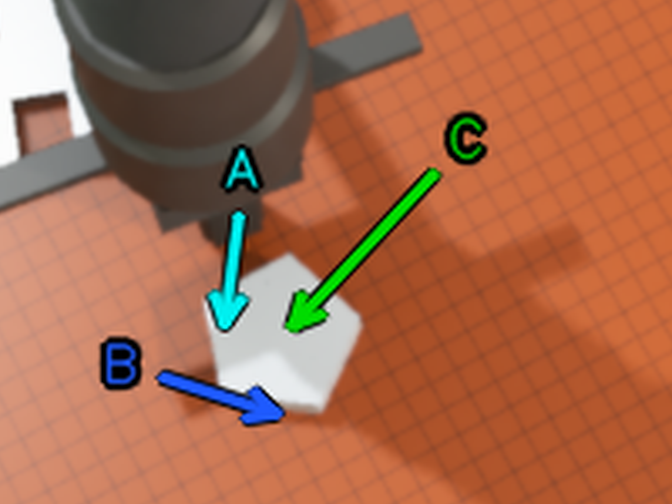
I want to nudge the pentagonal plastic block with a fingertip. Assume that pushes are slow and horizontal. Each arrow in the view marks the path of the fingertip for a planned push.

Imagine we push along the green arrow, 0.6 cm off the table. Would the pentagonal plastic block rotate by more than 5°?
No
